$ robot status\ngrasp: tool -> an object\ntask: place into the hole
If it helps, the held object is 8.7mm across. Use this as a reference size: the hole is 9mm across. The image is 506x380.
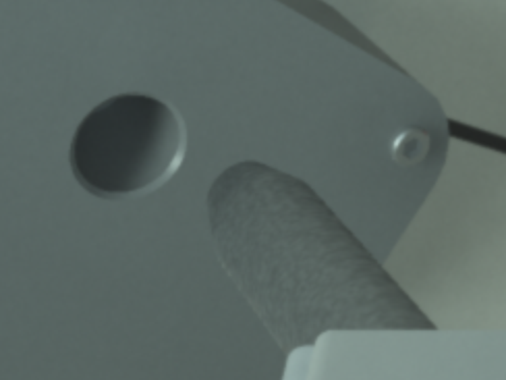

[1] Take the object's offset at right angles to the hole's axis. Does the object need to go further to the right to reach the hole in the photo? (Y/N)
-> N
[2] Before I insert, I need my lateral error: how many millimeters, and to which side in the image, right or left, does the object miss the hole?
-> 6 mm, right
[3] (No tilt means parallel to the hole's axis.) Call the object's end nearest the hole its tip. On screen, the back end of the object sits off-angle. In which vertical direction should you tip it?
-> Up
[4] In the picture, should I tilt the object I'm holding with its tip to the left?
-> No
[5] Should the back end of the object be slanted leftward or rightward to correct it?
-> It should be slanted leftward.
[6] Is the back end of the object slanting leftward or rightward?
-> It slants rightward.
